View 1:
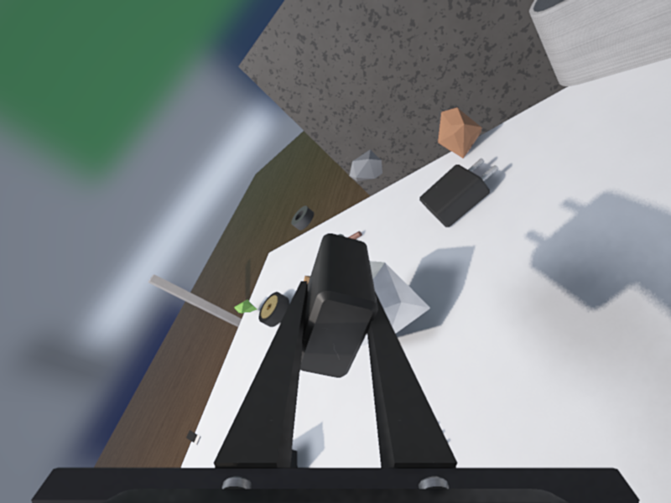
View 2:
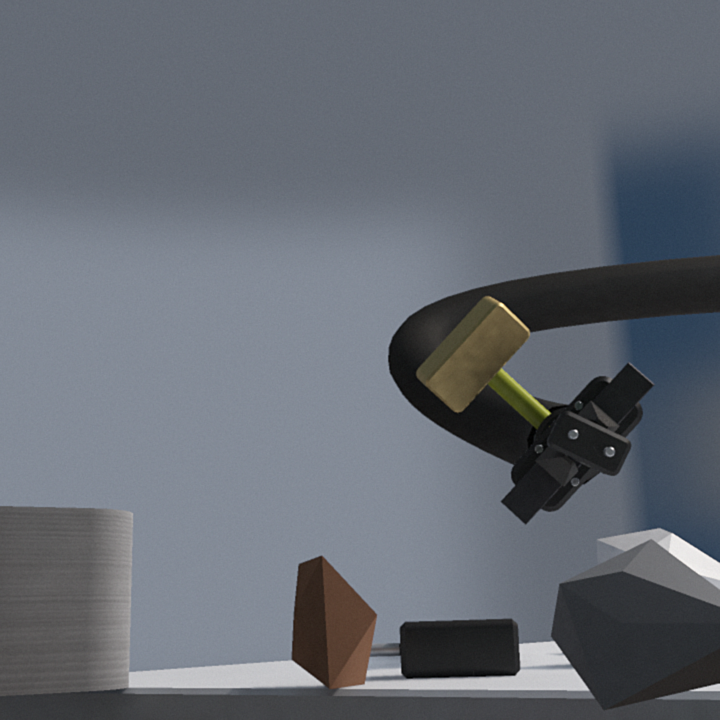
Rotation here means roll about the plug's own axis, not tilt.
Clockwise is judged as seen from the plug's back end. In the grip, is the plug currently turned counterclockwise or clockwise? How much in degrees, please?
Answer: 16 degrees clockwise
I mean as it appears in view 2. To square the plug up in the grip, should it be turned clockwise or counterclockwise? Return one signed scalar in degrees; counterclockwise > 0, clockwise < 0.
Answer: -16
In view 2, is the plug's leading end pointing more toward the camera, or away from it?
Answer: toward
